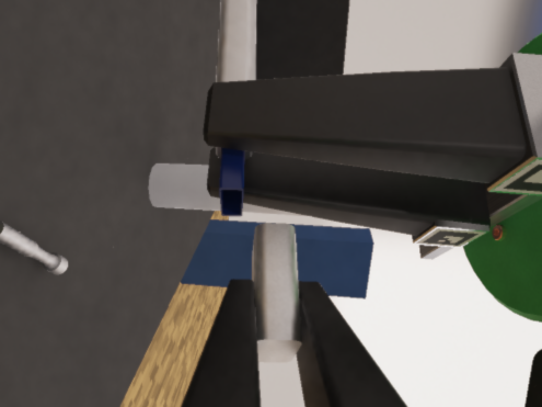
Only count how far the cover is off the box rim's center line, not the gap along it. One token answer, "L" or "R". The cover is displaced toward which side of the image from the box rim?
R
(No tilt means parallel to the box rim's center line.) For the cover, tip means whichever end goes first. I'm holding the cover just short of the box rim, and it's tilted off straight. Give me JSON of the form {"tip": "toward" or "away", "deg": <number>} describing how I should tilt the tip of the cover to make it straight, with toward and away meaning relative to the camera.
{"tip": "toward", "deg": 9}
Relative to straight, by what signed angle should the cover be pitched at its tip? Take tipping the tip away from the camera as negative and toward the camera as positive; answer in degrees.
+9°
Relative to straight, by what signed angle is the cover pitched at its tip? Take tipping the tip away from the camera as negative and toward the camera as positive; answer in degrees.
-9°
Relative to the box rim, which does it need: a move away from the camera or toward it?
toward
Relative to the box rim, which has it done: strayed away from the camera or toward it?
away
